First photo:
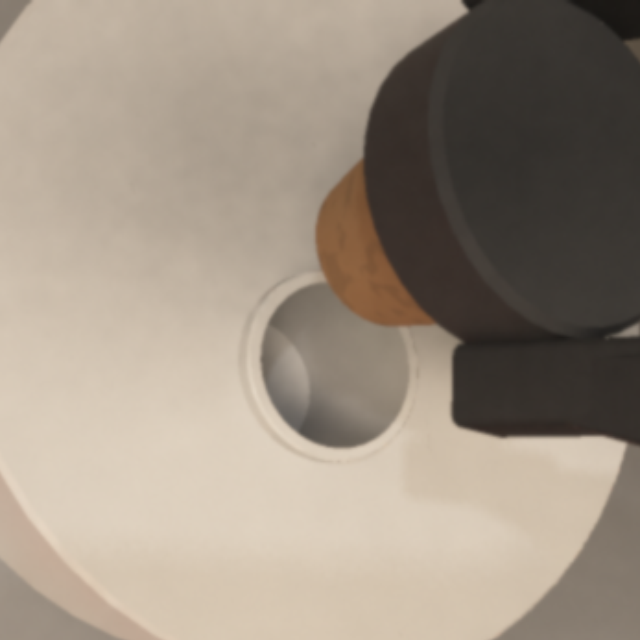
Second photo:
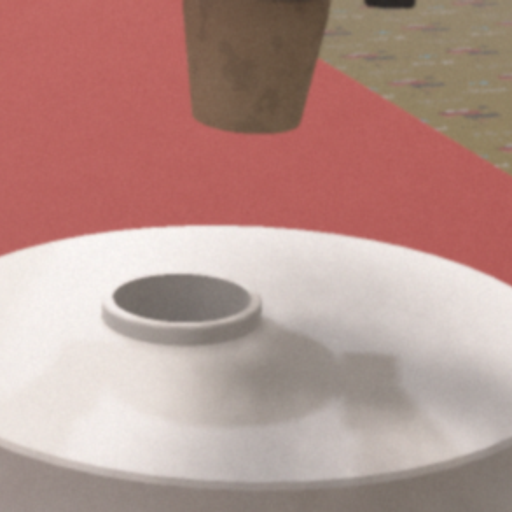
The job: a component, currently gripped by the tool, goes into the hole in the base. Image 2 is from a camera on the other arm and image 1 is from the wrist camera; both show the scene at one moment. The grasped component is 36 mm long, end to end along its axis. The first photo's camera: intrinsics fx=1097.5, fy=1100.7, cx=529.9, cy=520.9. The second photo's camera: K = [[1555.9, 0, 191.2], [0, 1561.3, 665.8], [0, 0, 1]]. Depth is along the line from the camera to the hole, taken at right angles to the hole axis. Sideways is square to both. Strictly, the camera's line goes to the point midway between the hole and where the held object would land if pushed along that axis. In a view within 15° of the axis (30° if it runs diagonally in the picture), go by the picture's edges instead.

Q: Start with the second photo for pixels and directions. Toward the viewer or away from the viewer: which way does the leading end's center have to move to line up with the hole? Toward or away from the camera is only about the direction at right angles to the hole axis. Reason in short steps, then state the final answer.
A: The second photo: leading end at (246, 117), hole at (181, 297)
The first photo: leading end at (383, 250), hole at (338, 365)
Let g be the gap along the axis, d the offset away from the second photo's camera, and s the offset to the right in the second photo
s ≈ 10.6 mm
In the second photo it looks 30.9 mm out along the axis: 0.94 g + 0.34 d - 0.01 s = 30.9
In the first photo it looks 9.1 mm out along the axis: 0.48 g - 0.85 d + 0.23 s = 9.1
Solving: g = 29.7 mm, d = 9.0 mm
Final answer: Toward
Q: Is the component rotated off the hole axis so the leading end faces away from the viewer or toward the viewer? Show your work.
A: If it were straight, the component would be seen about 76° from end-on
It's seen about 74° from end-on
Its back end leans 76 - 74 = 2° toward the viewer, so its leading end points away from the viewer
Final answer: Away
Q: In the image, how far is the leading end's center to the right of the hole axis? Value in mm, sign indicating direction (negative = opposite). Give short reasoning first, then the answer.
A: Leading end at (246, 117), hole at (181, 297)
Gap along the axis ≈ 29.6 mm
Pushed straight in, it lands at (240, 281)
Its miss has a component of 57.7 px to the right
Scale that way ≈ 5.44 px/mm
Offset = 57.7 / 5.44 = 10.6 mm
Final answer: 10.6
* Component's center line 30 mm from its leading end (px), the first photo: (536, 182)
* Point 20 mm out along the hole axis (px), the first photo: (407, 349)
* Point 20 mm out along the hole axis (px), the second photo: (183, 186)
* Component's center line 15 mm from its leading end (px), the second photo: (254, 27)
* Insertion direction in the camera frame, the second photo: [-0.02, 0.83, 0.55]
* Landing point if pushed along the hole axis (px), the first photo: (281, 289)
